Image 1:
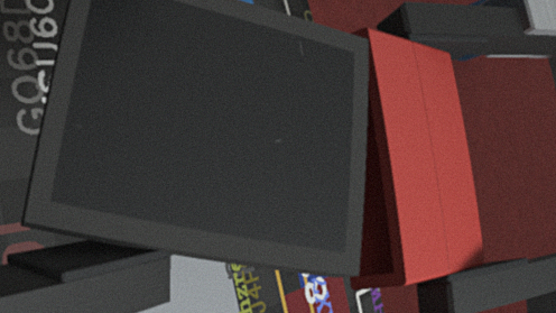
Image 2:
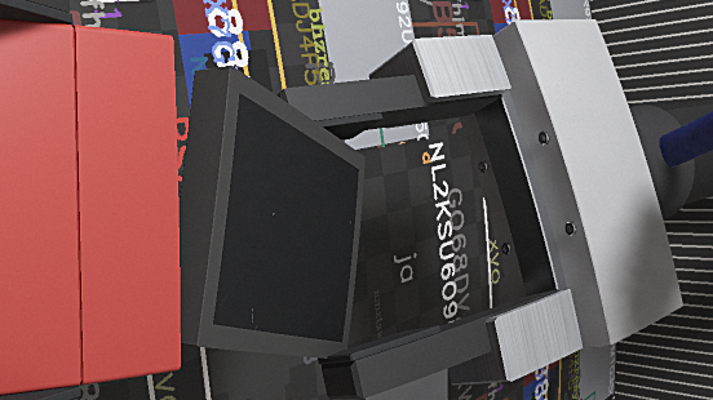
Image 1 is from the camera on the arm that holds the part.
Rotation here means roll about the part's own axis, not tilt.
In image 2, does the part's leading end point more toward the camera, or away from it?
Toward

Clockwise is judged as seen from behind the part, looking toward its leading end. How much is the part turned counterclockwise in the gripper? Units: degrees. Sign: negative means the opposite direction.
17
